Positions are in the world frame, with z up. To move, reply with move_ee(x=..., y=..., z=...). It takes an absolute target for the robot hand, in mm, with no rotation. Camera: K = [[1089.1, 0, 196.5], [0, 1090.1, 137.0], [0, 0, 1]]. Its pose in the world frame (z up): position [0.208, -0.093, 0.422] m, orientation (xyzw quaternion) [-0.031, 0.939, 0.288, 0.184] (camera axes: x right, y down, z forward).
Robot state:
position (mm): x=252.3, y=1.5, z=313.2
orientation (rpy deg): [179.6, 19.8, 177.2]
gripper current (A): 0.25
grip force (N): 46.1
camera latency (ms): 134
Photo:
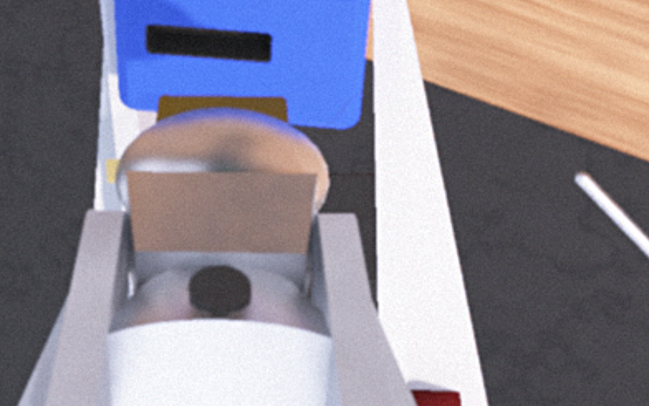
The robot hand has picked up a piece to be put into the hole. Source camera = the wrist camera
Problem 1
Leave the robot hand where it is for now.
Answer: move_ee(x=252.3, y=1.5, z=313.2)
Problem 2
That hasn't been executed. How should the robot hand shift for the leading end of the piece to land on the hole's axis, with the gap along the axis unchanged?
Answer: move_ee(x=257.3, y=0.1, z=314.3)
